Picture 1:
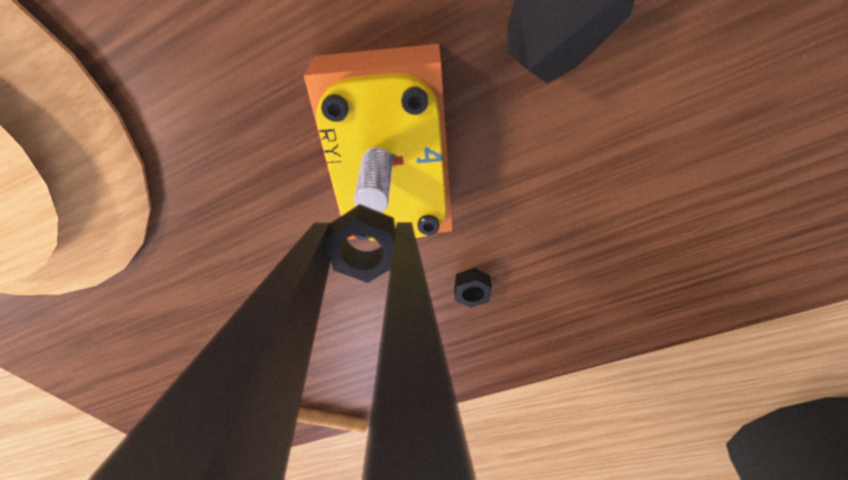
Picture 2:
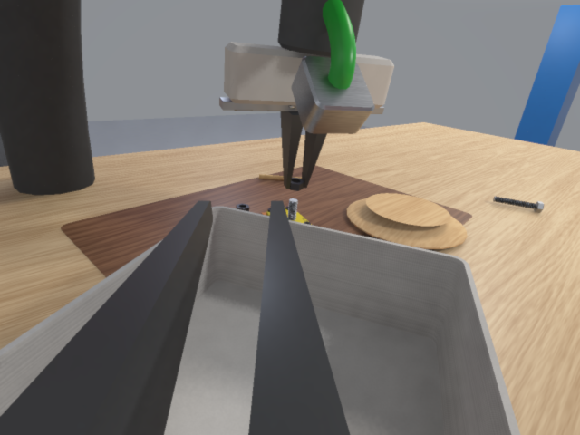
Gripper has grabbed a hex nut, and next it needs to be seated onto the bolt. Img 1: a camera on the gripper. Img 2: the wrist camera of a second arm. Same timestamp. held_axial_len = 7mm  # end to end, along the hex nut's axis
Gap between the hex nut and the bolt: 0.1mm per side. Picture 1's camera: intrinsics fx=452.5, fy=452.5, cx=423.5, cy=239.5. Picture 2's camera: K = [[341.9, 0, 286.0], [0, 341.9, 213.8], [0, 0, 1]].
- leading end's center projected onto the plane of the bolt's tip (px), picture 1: (370,201)
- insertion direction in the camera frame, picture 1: [0.00, -0.64, 0.77]

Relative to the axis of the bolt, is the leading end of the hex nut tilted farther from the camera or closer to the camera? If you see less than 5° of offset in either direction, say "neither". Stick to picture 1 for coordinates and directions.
farther

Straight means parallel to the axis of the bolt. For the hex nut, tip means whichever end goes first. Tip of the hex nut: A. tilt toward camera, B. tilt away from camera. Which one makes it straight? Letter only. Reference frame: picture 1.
A
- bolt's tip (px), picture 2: (293,200)
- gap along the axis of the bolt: 11.9 mm

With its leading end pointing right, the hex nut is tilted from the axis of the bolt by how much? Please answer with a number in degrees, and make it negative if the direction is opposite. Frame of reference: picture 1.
+2.0

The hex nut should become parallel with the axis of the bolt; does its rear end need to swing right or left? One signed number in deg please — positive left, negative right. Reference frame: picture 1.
-2.0
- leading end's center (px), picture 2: (294,187)
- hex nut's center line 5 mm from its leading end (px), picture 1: (362,247)
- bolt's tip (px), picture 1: (371,201)
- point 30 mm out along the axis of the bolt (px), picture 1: (356,300)
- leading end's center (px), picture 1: (365,234)
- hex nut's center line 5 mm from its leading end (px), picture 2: (295,182)

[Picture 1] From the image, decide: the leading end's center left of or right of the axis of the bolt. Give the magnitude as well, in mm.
0.1 mm left

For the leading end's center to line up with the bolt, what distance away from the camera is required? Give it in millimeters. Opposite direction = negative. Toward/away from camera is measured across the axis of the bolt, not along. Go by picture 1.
+0.1
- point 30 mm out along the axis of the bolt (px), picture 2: (296,167)
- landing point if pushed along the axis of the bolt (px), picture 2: (293,200)

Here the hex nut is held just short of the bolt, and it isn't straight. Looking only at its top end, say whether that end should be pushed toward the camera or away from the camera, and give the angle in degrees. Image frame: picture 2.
Away from the camera, 6.6°

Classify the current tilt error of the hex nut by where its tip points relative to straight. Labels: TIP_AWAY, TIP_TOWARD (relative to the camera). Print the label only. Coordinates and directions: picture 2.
TIP_AWAY
